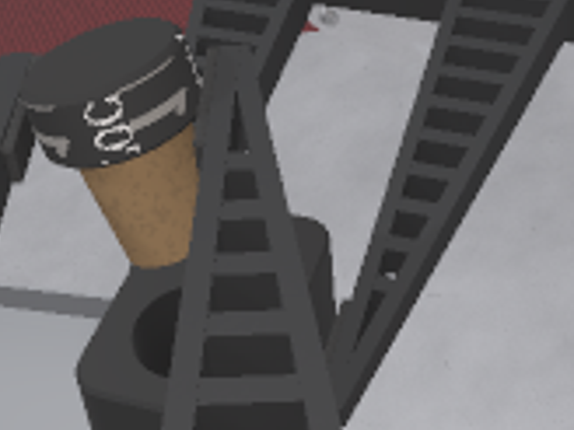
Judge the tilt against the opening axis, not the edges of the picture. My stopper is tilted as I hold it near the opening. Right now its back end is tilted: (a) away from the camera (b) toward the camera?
a
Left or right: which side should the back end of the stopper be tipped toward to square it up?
Right
